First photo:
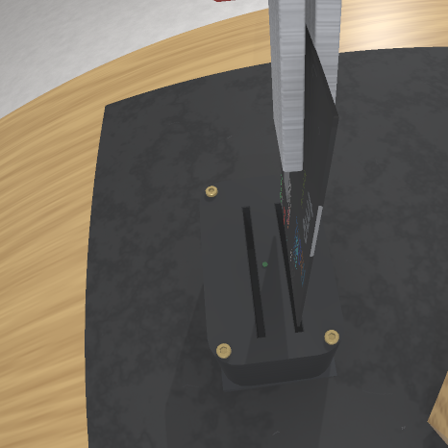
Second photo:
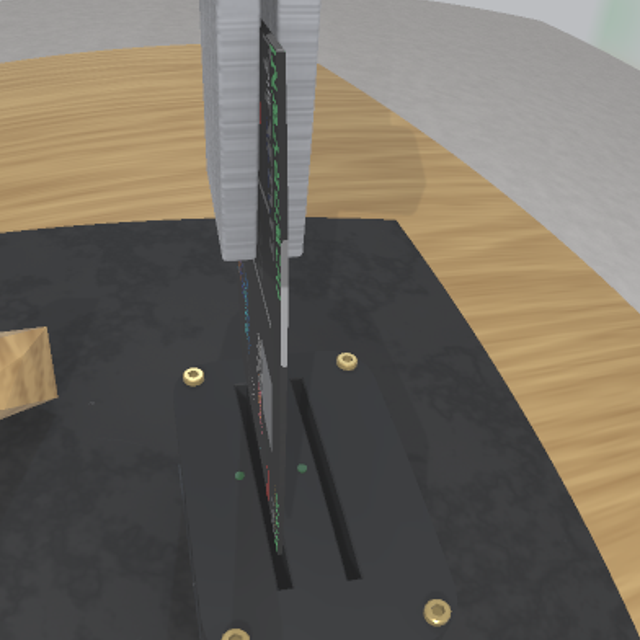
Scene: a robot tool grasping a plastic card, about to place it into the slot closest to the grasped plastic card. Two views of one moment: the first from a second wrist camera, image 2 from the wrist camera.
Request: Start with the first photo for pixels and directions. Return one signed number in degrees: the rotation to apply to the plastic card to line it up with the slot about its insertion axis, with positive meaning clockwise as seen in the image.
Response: -2
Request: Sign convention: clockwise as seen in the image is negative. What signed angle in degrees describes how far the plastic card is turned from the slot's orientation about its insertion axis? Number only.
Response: -2
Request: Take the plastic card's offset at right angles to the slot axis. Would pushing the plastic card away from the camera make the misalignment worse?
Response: No
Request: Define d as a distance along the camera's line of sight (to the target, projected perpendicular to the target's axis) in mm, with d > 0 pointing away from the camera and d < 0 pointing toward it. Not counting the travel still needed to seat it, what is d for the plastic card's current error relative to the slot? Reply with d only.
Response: -1.7
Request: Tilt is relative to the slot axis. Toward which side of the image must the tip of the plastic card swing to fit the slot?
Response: Right
